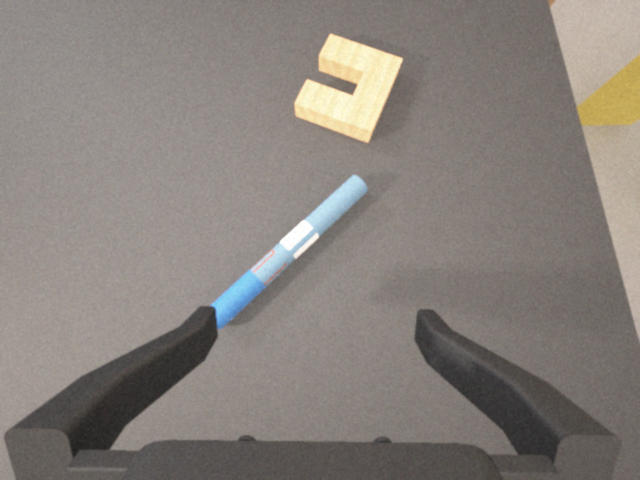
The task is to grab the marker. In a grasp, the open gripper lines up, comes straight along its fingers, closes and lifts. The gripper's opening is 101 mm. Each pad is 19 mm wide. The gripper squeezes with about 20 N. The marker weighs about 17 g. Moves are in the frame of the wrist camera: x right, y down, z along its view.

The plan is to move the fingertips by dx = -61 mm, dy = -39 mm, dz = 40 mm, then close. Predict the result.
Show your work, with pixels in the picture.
Open fingertips: (139, 245) and (300, 248)
Their height above the table: 29 mm
Way in: clear.
Between the pads: nothing. They close 10 mm short of it.
Answer: The fingers miss it, and close on air.

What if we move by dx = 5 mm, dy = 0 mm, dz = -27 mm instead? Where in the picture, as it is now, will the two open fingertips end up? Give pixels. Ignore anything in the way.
(208, 339) and (446, 342)

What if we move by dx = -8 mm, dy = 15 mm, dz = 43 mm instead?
(225, 329) and (383, 331)

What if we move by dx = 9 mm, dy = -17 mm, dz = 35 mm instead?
(249, 281) and (413, 283)

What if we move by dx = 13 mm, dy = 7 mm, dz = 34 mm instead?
(256, 321) and (420, 323)

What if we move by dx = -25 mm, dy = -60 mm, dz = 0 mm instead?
(167, 205) and (366, 208)

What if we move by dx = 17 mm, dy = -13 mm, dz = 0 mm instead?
(250, 298) and (448, 301)

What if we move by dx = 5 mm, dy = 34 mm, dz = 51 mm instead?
(248, 354) and (400, 356)

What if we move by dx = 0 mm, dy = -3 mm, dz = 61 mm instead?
(244, 296) and (389, 298)
